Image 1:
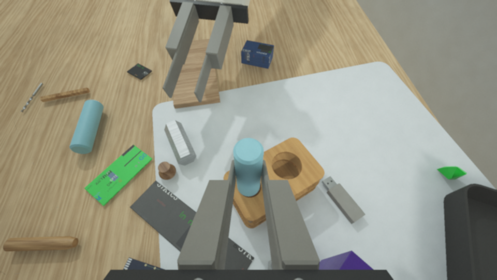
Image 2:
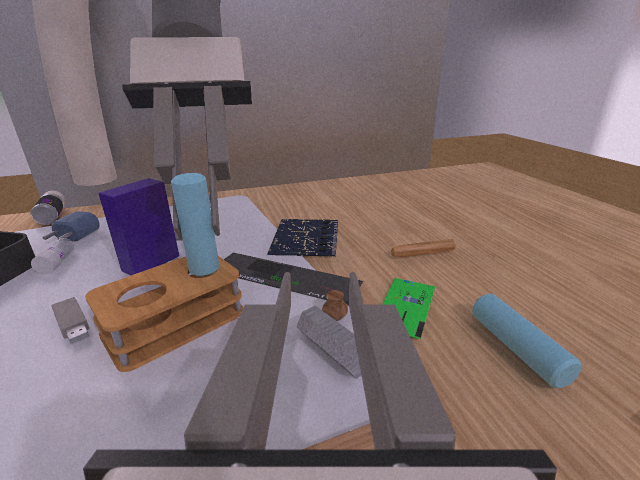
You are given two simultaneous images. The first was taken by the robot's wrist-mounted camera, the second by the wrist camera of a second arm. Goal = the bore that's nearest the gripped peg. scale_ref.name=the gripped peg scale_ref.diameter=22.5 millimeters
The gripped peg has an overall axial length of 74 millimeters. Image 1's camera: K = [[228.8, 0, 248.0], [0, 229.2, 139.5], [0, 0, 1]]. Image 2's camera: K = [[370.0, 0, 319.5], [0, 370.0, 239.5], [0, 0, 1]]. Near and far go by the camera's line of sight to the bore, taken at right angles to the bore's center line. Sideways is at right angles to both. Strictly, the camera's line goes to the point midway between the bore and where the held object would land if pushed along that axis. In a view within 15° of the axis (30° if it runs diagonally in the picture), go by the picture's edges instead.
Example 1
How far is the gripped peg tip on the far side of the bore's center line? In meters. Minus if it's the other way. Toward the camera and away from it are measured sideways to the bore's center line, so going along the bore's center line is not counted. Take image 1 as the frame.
0.000
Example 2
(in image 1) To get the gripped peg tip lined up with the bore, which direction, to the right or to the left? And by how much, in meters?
Right, 0.001 m
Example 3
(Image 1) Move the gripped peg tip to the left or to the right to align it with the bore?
Right
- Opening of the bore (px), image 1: (249, 186)
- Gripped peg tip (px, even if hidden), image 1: (248, 186)
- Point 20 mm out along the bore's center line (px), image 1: (249, 178)
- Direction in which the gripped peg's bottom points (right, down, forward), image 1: [0.00, 0.53, 0.85]
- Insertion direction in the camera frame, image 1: [0.00, 0.53, 0.85]
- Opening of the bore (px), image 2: (203, 270)
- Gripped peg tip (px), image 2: (204, 269)
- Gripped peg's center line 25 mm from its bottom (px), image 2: (199, 240)
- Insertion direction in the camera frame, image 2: [0.01, 0.89, 0.45]
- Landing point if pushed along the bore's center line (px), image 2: (204, 270)
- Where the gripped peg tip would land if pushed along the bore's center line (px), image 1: (248, 186)
